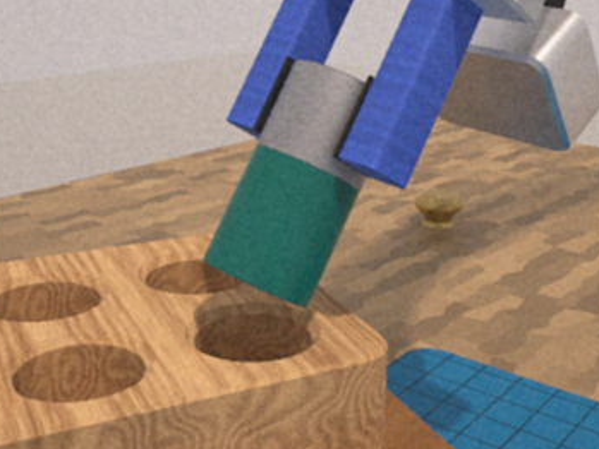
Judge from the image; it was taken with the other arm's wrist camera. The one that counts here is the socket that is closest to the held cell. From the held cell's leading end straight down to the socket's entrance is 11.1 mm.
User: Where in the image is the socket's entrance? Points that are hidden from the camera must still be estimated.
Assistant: [253, 330]

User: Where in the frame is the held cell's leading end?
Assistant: [254, 284]

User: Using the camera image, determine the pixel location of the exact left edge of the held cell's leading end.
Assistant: [201, 260]

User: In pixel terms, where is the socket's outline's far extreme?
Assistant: [253, 306]

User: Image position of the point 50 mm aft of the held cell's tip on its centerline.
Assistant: [346, 84]

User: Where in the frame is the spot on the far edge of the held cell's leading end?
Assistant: [247, 278]

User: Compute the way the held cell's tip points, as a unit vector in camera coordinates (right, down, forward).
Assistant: [-0.41, 0.90, -0.15]

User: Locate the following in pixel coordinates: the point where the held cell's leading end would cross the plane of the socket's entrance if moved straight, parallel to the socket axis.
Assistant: [254, 330]

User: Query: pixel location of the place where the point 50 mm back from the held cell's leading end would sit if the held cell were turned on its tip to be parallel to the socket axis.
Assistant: [256, 63]

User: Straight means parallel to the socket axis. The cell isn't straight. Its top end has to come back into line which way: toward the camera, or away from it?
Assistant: toward

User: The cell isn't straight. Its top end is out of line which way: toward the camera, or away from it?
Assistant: away

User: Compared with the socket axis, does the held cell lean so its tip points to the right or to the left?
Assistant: left

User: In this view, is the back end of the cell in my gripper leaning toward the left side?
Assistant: No
